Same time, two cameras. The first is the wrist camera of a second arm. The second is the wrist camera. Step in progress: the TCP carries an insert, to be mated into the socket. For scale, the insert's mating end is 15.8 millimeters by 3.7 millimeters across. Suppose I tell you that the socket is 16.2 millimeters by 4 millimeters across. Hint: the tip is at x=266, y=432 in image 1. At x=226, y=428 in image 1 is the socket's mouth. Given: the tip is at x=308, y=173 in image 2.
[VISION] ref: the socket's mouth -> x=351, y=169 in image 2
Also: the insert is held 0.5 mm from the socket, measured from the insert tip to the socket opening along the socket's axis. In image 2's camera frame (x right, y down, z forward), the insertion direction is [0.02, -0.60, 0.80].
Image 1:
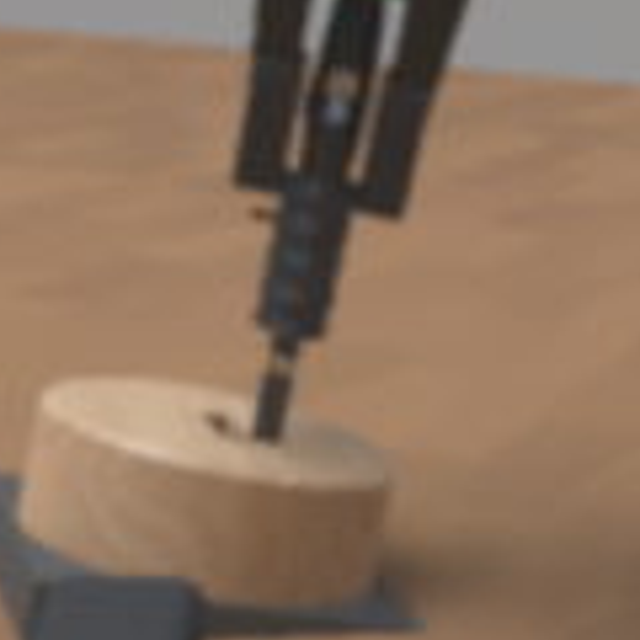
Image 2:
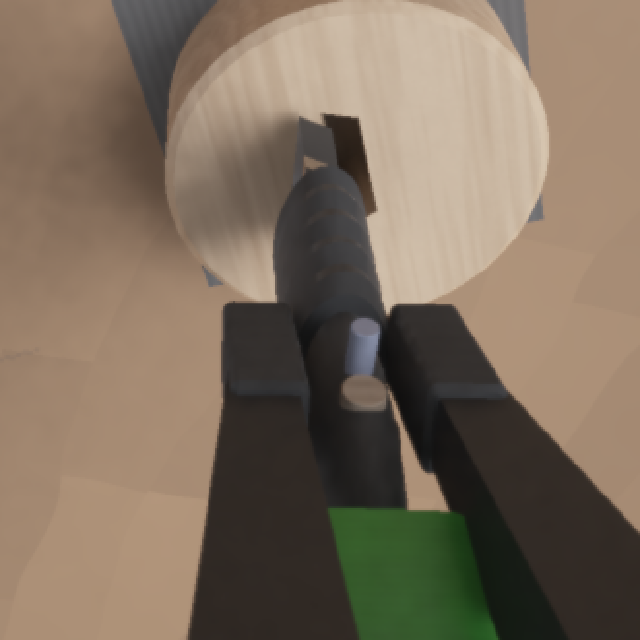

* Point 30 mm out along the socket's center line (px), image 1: x=279, y=183
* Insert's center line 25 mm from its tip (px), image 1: x=311, y=229
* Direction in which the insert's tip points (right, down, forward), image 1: [-0.22, 0.96, 0.17]
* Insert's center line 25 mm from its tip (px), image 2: x=330, y=323
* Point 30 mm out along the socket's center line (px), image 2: x=388, y=353
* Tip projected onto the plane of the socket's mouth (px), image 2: x=308, y=171
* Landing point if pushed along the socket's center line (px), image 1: x=265, y=436
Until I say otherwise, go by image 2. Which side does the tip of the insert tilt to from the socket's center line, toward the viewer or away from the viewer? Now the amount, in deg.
0.6° toward
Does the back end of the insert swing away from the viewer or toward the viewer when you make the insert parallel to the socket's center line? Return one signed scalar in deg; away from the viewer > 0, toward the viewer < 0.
-0.6
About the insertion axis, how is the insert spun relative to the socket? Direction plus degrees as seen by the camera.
CW 16.3°
